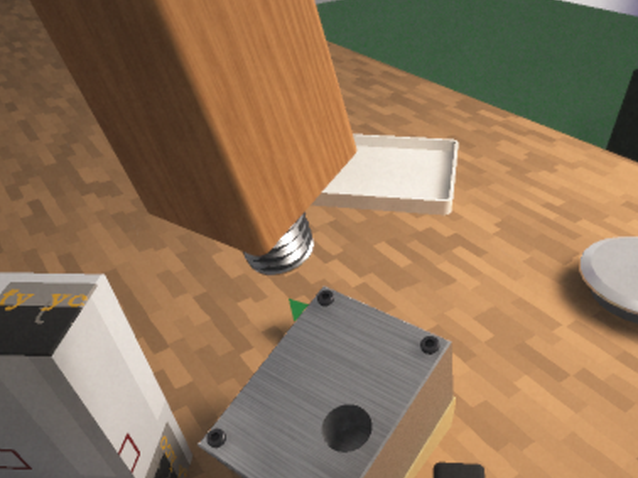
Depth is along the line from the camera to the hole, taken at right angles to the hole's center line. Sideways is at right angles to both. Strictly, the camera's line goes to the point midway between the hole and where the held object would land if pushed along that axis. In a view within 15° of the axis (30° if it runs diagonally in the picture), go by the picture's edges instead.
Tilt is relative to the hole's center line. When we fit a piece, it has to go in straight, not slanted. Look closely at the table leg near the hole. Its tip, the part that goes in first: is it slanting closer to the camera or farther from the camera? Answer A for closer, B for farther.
A
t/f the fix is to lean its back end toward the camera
true
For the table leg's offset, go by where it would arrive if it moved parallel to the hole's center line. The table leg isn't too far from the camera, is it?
Yes, it is.
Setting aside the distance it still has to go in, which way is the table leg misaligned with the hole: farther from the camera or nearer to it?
Farther
